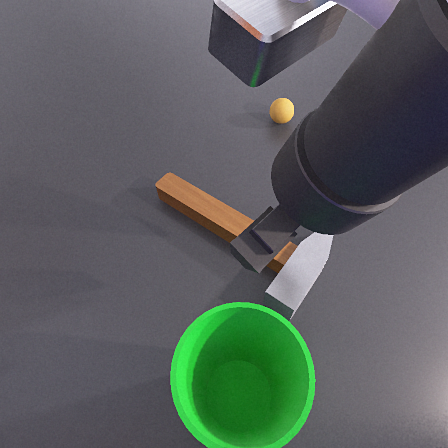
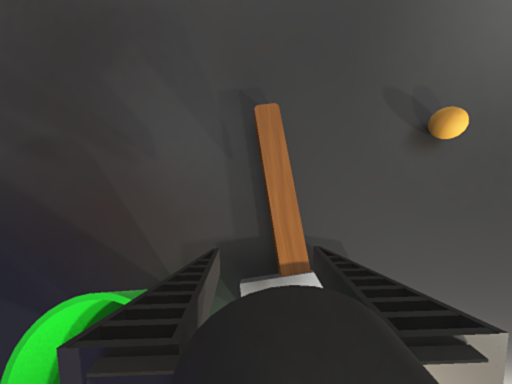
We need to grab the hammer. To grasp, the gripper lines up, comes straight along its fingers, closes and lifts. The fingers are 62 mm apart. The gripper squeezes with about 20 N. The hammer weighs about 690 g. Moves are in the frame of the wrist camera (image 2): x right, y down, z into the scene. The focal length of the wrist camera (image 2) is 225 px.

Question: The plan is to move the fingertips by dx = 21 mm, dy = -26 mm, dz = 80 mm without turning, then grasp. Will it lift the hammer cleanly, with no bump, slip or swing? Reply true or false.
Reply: false

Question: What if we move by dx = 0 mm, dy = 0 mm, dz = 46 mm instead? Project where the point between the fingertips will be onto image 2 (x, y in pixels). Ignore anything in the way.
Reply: (264, 243)

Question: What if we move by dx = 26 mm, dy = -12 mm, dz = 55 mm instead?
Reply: (292, 228)

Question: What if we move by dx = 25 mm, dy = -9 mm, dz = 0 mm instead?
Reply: (304, 246)

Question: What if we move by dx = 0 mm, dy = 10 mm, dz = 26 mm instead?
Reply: (265, 262)

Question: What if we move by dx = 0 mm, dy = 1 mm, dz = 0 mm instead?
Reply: (266, 261)

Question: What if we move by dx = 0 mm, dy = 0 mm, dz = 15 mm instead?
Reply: (265, 253)
